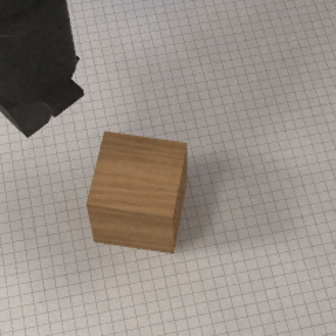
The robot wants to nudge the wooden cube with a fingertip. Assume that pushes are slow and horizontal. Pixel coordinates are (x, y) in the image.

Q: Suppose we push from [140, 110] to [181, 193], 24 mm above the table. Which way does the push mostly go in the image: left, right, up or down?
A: down

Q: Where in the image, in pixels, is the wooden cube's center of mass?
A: [139, 193]

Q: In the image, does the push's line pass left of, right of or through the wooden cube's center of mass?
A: Right of it

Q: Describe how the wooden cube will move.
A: It slides, and turns clockwise by about 35° (seen from above).
